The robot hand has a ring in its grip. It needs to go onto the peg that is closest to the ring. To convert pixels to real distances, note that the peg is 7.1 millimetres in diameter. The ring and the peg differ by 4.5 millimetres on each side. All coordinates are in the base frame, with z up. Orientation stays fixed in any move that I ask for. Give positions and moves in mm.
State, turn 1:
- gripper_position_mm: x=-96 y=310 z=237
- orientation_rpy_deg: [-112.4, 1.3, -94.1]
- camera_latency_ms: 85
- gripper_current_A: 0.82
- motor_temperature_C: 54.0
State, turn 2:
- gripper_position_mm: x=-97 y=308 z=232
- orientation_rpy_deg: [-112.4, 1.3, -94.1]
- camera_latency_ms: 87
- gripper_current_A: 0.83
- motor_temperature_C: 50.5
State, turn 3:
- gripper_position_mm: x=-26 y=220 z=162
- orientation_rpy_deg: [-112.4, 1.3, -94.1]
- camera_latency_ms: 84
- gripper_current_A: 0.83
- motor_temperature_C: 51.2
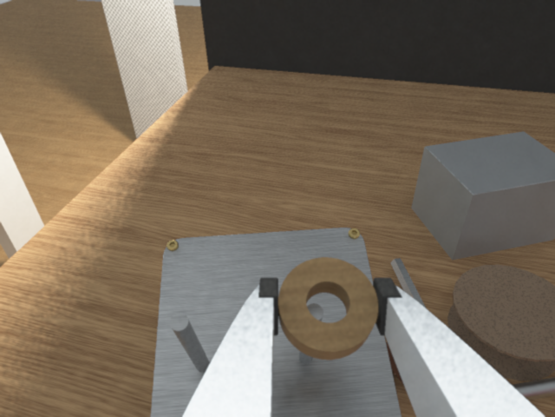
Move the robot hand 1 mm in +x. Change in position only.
x=1 y=0 z=0

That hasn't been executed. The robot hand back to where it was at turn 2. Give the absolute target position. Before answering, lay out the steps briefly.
Now at x=-26 y=220 z=162
Move by x=-71 y=88 z=70
x: -26 - 71 = -97
y: 220 + 88 = 308
z: 162 + 70 = 232
=> x=-97 y=308 z=232
